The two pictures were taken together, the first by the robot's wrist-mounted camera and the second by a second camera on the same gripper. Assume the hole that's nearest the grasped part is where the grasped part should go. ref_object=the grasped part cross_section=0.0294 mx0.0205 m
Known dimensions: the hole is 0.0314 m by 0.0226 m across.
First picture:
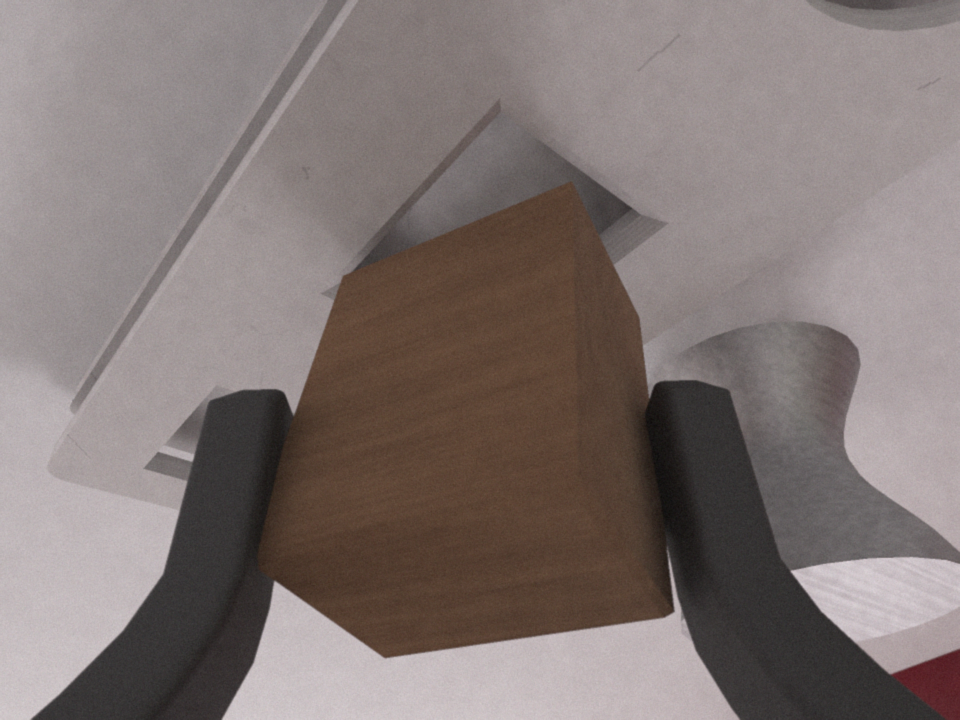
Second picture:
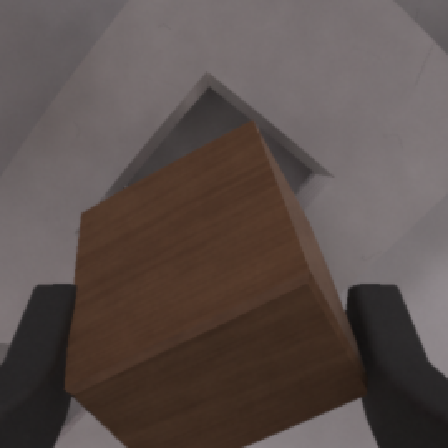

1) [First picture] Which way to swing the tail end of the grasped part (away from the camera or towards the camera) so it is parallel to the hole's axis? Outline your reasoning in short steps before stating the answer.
If it were straight, the grasped part would be seen about 47° from end-on
It's seen about 40° from end-on
Its tail end leans 47 - 40 = 7° towards the camera, so its leading end points away from the camera
So: Away
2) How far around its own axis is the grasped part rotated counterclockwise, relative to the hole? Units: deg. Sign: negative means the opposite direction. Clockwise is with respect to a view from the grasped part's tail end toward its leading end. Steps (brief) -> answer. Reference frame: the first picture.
Across its leading end, its midline runs from (395, 328) to (601, 252)
Matched to the hole, that would run from (423, 352) to (575, 220)
So it's rolled about 22° clockwise
So: -22
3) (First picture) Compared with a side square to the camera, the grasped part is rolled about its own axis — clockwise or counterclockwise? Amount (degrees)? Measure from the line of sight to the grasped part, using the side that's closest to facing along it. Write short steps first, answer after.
Across its leading end, its midline runs from (395, 328) to (601, 252)
Square to the camera, that would run from (377, 280) to (607, 305)
So it's rolled about 32° counterclockwise
So: Counterclockwise, 32°
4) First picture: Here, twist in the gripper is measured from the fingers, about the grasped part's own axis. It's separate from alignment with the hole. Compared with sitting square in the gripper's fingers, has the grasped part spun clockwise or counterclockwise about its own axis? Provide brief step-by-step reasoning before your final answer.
Across its leading end, its midline runs from (395, 328) to (601, 252)
Square in the fingers, that would run from (377, 287) to (609, 298)
So it's rolled about 28° counterclockwise
So: Counterclockwise
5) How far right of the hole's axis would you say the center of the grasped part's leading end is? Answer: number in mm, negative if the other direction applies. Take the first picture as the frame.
0.3
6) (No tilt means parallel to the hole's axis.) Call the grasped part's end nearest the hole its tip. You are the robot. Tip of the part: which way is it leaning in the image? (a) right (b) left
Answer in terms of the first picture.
a
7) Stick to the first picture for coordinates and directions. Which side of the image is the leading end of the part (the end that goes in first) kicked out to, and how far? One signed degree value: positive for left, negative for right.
-7°
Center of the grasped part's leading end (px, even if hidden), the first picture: (492, 292)
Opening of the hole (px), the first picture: (487, 260)
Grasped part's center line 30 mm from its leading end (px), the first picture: (469, 506)
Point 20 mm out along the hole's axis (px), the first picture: (496, 391)
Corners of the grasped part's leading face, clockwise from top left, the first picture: (352, 274), (568, 185), (631, 311), (434, 375)
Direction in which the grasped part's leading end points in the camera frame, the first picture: [0.08, -0.71, 0.70]
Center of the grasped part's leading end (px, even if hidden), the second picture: (197, 214)
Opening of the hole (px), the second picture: (201, 204)
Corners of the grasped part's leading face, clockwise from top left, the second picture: (88, 212), (249, 124), (302, 219), (152, 293)
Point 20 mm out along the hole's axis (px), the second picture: (195, 263)
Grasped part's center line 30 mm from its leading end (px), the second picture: (218, 345)
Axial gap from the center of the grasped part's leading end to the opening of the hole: 5.1 mm
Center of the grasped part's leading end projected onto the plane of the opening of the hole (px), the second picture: (198, 201)
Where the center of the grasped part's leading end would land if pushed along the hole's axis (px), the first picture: (490, 263)
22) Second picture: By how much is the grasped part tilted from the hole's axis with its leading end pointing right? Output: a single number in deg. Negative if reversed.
-8
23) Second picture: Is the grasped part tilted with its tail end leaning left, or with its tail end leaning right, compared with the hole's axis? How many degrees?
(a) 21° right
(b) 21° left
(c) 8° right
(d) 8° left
c
